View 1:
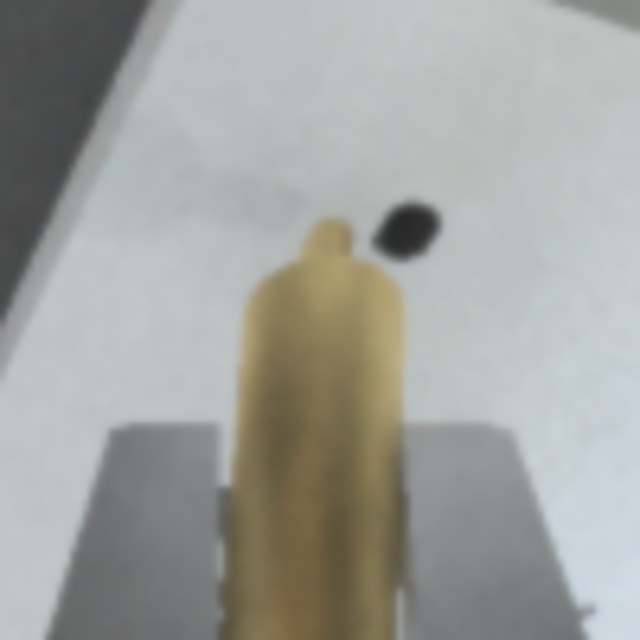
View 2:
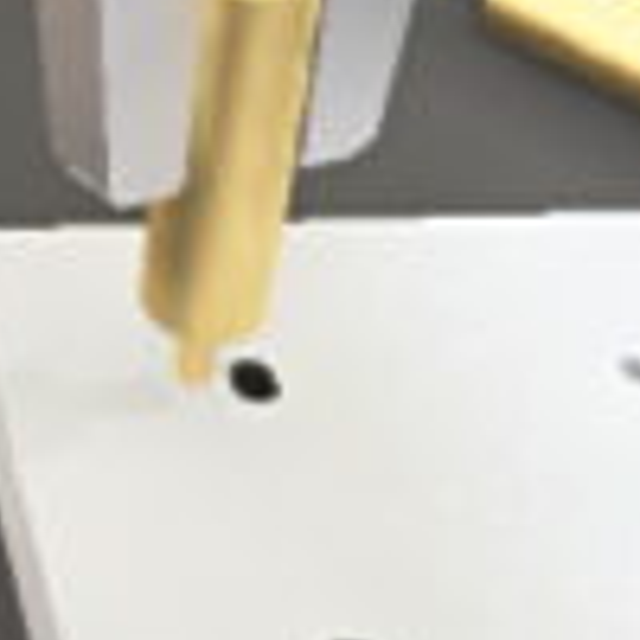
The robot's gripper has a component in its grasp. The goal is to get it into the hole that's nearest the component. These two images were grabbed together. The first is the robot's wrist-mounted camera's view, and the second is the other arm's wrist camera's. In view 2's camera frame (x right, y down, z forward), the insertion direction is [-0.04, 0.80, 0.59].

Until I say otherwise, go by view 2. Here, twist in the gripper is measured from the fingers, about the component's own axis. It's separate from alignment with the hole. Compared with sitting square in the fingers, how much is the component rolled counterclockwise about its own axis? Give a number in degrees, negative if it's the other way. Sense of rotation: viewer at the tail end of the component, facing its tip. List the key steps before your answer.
Across its tip, its midline runs from [174, 370] to [210, 370]
Square in the fingers, that would run from [177, 374] to [207, 365]
So it's rolled about 24° clockwise
=> -24
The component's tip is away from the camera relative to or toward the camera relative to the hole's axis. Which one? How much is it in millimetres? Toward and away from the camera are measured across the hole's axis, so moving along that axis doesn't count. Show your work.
View 2: tip at [192, 370], hole at [253, 380]
View 1: tip at [326, 240], hole at [407, 232]
Let g be the gap along the axis, d the offset away from view 2's camera, and s the offset to the right in view 2
s ≈ -4.6 mm
In view 2 it looks 0.1 mm out along the axis: 0.8 g + 0.6 d + 0.01 s = 0.1
In view 1 it looks 0.5 mm out along the axis: 0.72 g - 0.53 d + 0.46 s = 0.5
Solving: g = 1.9 mm, d = -2.3 mm
=> Toward, 2.3 mm
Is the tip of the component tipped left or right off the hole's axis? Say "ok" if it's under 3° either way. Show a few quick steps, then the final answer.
Tip at [192, 370]
30 mm back along its center line: [242, 23]
If it were straight, that would be at [242, 23]
The difference has a component of 0.0 px right
At about 14.62 px/mm, that's 0.0 / 14.62 = 0.0 mm
Its tail end leans asin(0.0 / 30) = 0° that way
=> ok
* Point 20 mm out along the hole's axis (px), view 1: [403, 481]
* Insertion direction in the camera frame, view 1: [0.05, -0.78, 0.63]
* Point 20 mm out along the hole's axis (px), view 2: [288, 158]
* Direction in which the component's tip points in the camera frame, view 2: [-0.04, 0.80, 0.59]
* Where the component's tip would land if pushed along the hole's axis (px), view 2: [189, 390]
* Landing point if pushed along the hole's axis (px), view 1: [327, 218]
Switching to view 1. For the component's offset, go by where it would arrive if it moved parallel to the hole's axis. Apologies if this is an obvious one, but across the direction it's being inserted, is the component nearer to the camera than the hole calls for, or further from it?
nearer
